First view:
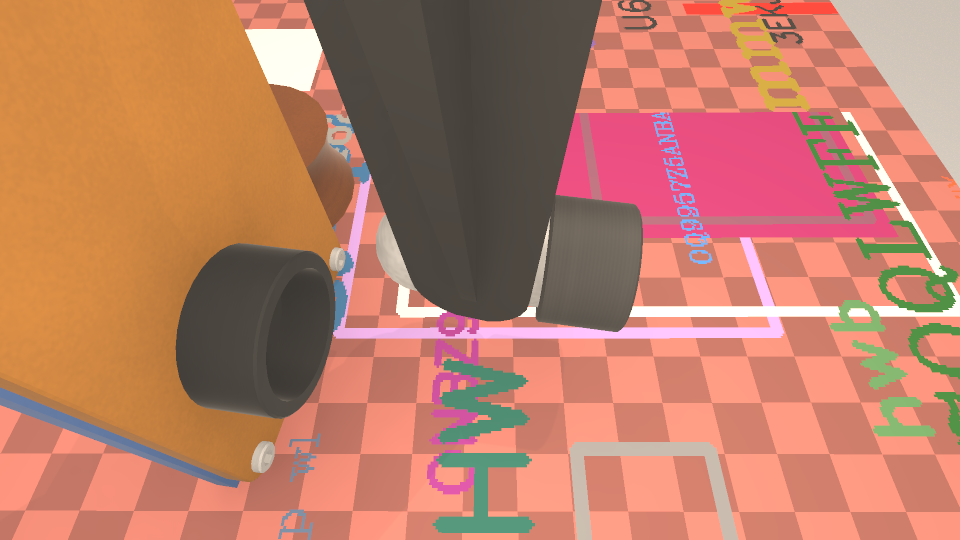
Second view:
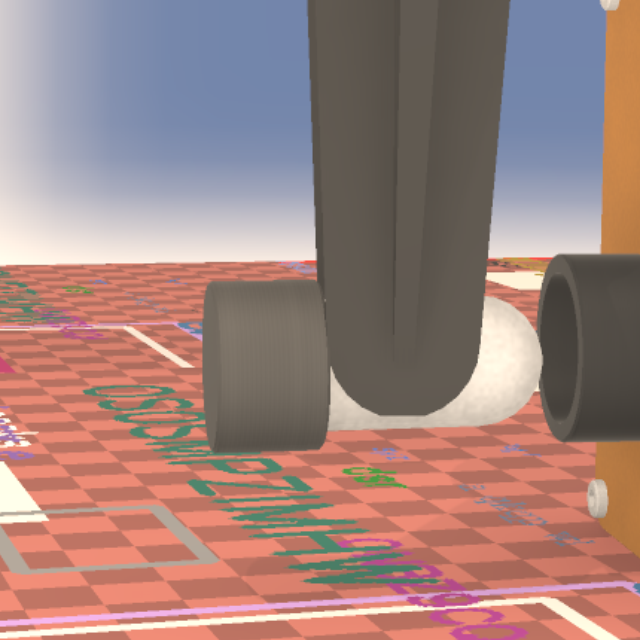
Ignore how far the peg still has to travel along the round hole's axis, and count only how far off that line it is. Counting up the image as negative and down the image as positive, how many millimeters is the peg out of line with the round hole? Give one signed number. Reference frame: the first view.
-20.7 mm

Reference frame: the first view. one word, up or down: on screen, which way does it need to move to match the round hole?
down

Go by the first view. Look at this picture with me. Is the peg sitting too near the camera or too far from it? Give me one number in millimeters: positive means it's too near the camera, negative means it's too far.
-9.7 mm

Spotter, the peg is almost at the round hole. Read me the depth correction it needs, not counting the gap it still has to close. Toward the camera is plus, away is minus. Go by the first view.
+9.7 mm
